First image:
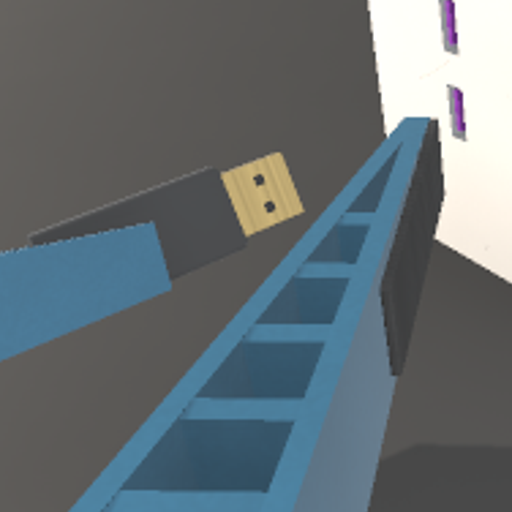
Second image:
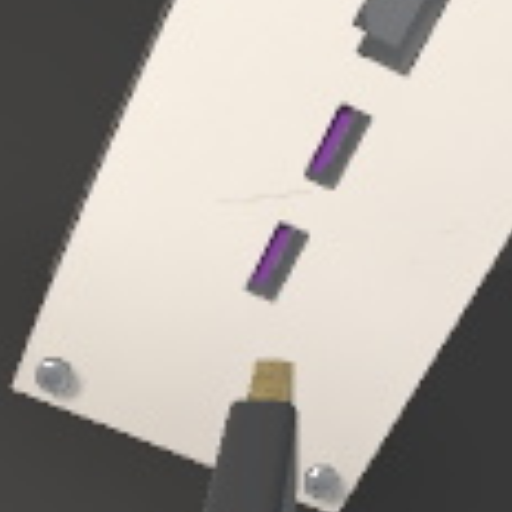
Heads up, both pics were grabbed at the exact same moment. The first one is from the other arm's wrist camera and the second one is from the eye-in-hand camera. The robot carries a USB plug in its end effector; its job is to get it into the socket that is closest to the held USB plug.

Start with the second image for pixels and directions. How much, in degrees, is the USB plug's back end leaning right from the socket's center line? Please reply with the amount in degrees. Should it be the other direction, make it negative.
-5
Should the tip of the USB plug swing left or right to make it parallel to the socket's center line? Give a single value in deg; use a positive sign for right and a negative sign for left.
-5
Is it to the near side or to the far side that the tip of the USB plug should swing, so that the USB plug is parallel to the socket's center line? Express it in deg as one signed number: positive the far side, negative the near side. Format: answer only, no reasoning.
0
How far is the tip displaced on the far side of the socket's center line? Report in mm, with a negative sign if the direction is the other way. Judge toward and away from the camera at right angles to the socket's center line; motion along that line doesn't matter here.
0.0
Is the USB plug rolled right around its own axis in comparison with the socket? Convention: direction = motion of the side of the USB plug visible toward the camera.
no
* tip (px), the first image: (289, 182)
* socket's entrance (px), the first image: (456, 113)
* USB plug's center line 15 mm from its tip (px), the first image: (212, 213)
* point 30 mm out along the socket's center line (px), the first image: (337, 162)
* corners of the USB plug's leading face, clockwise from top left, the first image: (273, 153), (281, 151), (304, 211), (296, 212)
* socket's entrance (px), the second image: (276, 262)
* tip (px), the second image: (274, 403)
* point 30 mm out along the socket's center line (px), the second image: (274, 360)
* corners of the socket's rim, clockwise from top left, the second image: (279, 220), (311, 234), (274, 303), (243, 290)
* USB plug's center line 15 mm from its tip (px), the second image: (261, 474)
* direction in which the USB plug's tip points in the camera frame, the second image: [0.13, -0.61, 0.78]
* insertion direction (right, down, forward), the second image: [0.04, -0.61, 0.79]
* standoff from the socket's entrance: 40.6 mm
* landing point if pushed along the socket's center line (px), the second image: (278, 262)
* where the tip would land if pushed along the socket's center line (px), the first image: (457, 113)
